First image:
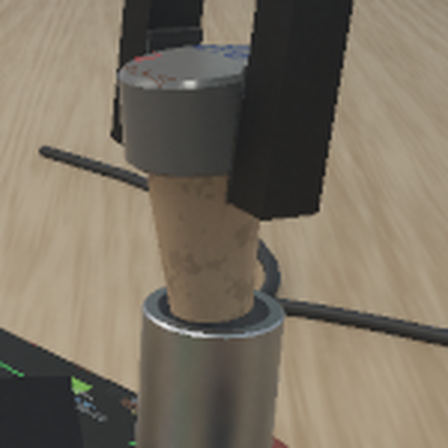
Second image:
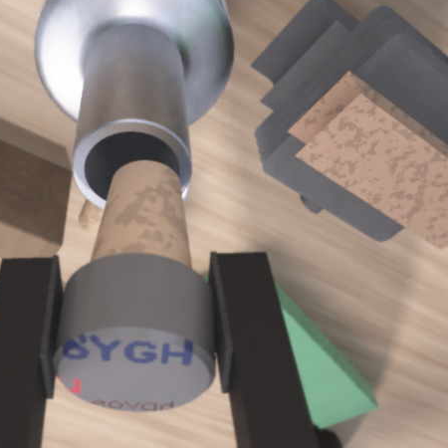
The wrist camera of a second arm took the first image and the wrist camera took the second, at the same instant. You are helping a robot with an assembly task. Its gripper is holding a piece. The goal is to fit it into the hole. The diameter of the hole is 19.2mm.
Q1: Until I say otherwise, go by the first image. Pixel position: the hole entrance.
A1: (213, 306)

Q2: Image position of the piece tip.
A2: (211, 305)

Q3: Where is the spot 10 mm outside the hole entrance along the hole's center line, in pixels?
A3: (216, 253)

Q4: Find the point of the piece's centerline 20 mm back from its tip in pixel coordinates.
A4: (205, 194)

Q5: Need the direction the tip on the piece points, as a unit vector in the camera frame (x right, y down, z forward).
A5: [0.13, 0.92, 0.37]

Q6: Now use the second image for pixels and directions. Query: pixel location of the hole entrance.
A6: (131, 171)

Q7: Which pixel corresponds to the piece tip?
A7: (146, 186)

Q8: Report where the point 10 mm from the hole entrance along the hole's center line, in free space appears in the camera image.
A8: (131, 203)

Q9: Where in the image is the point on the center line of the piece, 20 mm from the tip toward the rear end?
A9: (141, 264)

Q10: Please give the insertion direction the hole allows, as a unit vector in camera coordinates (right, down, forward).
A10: [-0.01, -0.65, 0.76]

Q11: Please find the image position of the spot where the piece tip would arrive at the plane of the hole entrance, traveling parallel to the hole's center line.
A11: (146, 180)

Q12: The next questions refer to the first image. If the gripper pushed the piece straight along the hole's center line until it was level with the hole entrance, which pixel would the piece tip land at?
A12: (210, 315)

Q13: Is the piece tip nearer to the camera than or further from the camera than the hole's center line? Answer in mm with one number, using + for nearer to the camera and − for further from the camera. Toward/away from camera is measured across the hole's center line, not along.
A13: 3.7

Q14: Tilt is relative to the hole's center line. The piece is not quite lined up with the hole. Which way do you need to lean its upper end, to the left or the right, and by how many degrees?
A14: To the right, 6°
